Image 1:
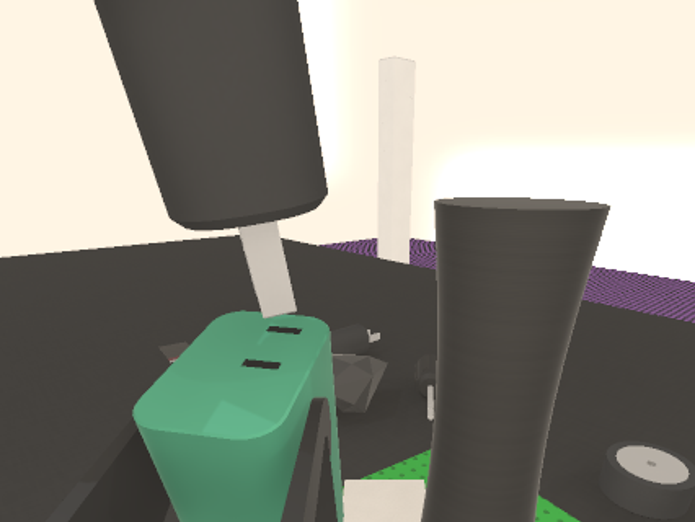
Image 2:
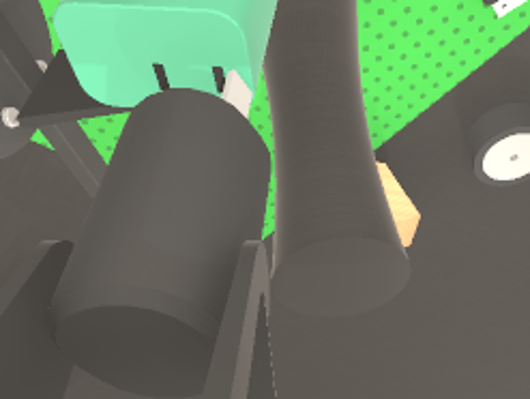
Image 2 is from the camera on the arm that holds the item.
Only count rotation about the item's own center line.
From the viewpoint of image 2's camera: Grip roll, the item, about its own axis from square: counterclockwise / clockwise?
counterclockwise
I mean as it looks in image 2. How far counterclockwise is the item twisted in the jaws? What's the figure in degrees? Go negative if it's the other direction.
29
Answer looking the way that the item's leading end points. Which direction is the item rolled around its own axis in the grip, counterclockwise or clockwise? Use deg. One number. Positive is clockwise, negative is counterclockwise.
-29
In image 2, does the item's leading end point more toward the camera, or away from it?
away
